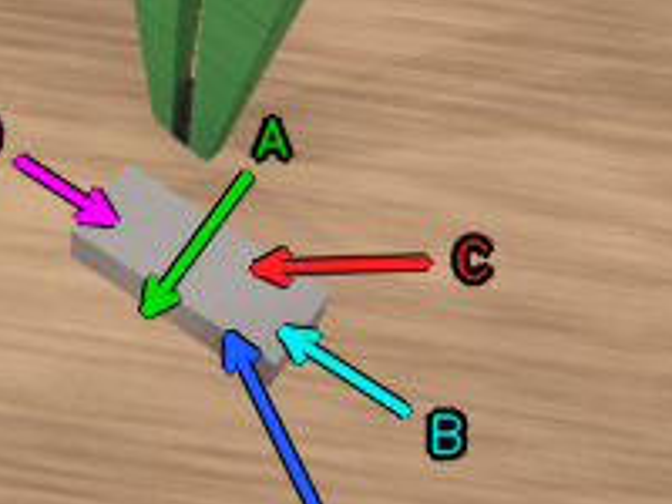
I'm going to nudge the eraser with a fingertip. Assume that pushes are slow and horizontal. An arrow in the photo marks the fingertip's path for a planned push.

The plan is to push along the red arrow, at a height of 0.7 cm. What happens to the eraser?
It slides, and turns clockwise by about 10° (seen from above).
